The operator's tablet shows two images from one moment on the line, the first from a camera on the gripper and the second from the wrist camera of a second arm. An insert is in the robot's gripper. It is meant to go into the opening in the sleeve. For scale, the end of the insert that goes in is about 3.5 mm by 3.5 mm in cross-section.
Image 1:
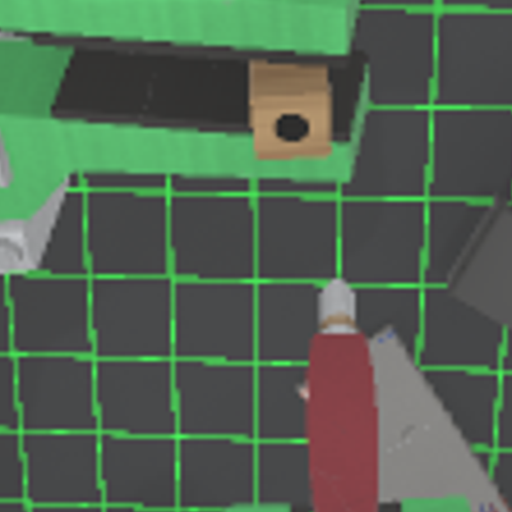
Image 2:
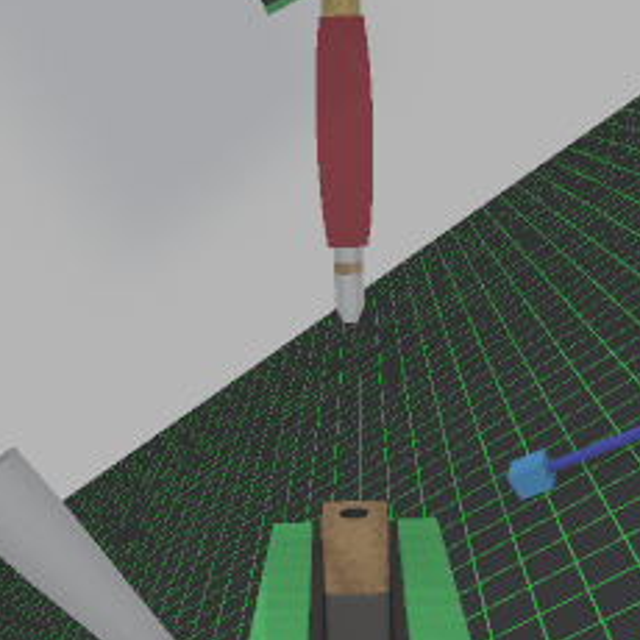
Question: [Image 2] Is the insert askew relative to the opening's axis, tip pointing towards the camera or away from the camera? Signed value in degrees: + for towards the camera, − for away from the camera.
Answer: 0
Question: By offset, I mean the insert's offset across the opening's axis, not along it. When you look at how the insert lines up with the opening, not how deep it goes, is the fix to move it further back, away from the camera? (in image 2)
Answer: No
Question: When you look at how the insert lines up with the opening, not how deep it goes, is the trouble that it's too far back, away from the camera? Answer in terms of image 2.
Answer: Yes
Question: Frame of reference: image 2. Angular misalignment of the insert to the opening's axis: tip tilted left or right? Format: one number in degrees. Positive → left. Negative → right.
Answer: 0
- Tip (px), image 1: (336, 284)
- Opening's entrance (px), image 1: (291, 128)
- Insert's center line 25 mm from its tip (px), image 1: (344, 484)
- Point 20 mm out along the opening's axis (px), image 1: (294, 261)
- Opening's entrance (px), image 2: (354, 513)
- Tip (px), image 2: (350, 322)
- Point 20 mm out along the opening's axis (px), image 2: (349, 357)
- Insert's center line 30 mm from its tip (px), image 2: (341, 28)
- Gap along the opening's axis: 23 mm
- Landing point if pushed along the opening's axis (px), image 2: (355, 501)
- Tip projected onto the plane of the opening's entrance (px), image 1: (330, 127)
